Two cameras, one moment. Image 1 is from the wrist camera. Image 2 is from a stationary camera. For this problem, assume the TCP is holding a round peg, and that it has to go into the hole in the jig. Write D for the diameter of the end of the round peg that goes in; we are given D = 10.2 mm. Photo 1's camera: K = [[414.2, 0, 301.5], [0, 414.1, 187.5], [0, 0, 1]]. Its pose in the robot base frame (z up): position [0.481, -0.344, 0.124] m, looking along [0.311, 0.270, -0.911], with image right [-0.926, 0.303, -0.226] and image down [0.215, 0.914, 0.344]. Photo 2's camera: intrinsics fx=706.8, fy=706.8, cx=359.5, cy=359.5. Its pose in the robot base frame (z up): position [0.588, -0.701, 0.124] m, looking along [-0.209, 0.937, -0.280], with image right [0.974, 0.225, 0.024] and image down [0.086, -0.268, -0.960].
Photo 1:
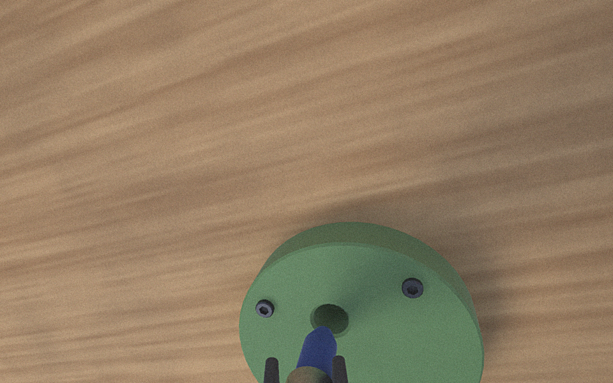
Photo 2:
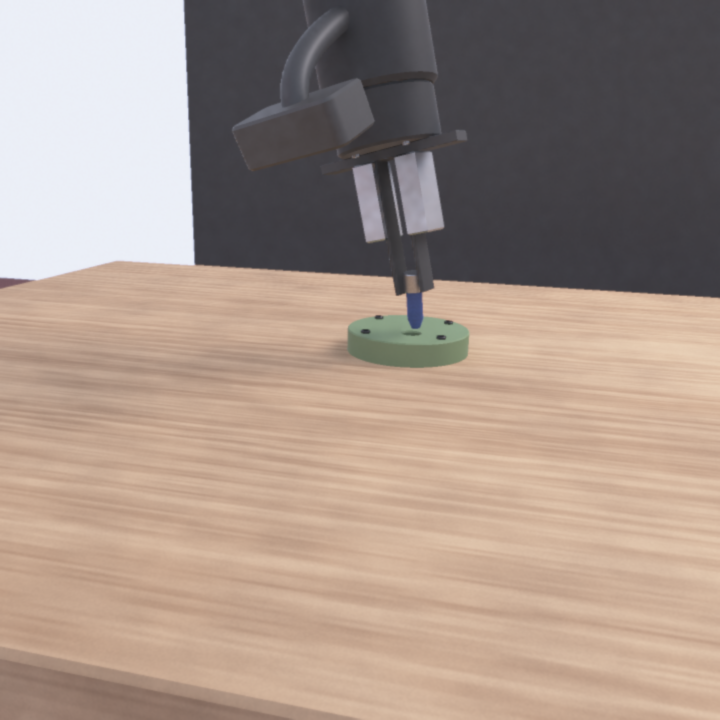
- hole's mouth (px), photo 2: (411, 333)

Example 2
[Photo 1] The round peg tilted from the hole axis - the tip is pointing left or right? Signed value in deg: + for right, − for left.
-0.9

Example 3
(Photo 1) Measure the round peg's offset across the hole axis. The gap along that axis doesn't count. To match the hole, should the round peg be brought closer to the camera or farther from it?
Closer

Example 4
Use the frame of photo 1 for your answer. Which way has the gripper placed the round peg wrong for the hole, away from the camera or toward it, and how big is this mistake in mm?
Away from the camera, 3 mm.
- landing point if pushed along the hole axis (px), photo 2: (415, 332)
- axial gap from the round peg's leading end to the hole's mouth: 3 mm
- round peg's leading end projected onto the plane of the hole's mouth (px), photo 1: (325, 327)

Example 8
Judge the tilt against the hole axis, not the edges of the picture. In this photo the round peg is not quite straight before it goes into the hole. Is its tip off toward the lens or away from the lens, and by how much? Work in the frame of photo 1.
Away from the lens, 7.3°

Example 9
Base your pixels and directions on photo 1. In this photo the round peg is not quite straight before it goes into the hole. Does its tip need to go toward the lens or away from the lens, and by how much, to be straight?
Toward the lens, 7.3°
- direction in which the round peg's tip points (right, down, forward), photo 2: [0.07, 0.93, 0.36]

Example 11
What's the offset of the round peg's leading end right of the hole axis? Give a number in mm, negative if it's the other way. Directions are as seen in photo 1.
-1

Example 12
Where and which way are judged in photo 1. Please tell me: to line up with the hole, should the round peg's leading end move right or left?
right
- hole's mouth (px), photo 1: (330, 321)
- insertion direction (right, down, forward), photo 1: [0.23, -0.34, 0.91]
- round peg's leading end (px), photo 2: (415, 327)
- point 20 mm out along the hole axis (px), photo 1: (318, 367)
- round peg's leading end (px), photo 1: (323, 334)
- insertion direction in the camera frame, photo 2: [-0.02, 0.96, 0.28]
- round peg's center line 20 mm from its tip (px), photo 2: (414, 297)
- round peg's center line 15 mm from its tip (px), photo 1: (315, 364)
